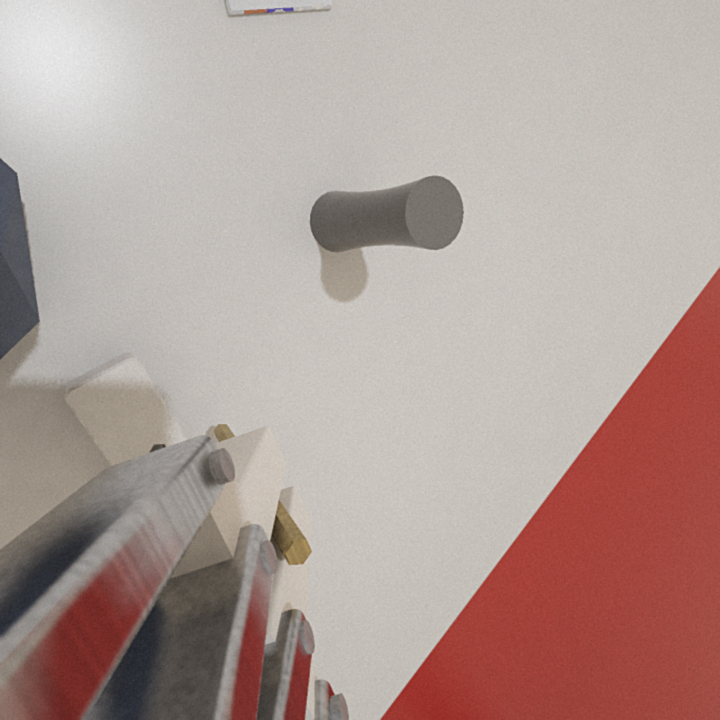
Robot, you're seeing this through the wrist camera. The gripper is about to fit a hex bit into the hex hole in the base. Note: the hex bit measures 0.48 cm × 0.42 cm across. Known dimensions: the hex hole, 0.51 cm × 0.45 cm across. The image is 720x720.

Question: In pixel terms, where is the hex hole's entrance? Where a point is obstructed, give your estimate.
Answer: (159, 452)
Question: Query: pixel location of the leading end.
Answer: (221, 430)
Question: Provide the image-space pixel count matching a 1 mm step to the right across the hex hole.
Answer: 3.8
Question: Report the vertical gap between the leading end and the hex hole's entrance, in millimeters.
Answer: 2
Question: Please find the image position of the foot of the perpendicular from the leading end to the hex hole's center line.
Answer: (160, 454)
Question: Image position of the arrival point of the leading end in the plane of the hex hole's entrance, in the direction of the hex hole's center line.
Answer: (220, 429)
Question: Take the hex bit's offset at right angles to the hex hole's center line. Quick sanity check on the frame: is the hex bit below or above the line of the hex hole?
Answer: Above
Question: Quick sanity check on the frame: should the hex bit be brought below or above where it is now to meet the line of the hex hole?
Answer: Below
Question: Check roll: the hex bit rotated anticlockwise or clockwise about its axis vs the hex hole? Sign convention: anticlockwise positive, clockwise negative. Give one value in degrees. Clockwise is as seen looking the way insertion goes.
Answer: -5
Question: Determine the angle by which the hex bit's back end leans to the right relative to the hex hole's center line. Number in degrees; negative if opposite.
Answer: -5
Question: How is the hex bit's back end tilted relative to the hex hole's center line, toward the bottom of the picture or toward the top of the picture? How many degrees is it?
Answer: 4° up
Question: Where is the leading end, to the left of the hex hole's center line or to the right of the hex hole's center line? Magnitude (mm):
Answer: 17 mm right
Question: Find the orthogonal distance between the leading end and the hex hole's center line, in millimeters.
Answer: 18
